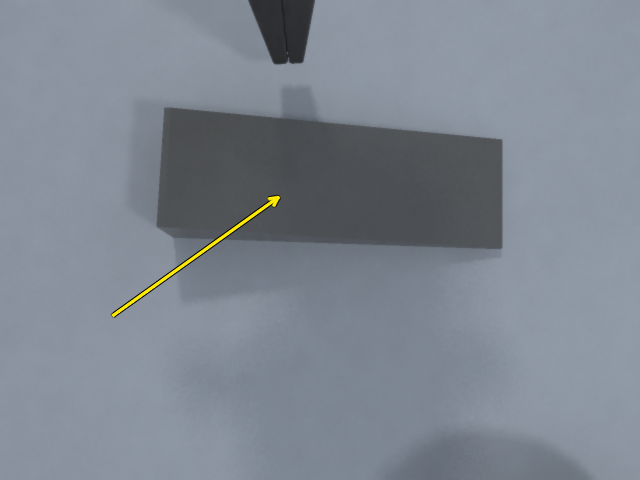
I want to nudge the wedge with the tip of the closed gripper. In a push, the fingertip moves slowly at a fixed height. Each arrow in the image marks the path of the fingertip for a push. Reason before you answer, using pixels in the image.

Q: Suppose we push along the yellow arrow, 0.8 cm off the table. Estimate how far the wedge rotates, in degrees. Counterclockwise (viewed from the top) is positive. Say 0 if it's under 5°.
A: Center of mass: [295, 182]
Path: [113, 315] to [278, 197]
Looking along the push, its line passes 0.1 cm right of the center of mass.
The fingertip meets that side 52° from head-on, so it slides along it, and the force ends up left of the center of mass.
That turns it clockwise.
Answer: -10
